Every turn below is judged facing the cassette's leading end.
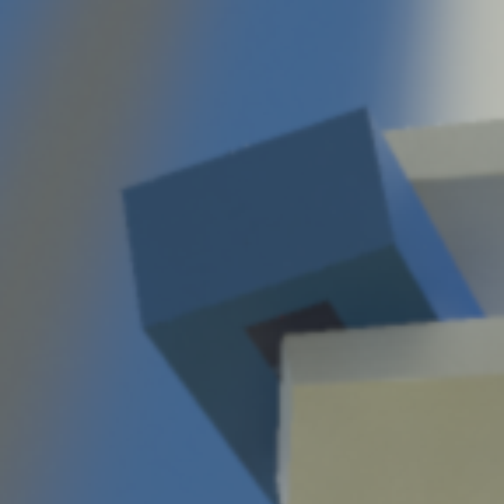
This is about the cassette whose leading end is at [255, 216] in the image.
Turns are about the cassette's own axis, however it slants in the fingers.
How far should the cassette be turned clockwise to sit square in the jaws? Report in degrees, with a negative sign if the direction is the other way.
-1
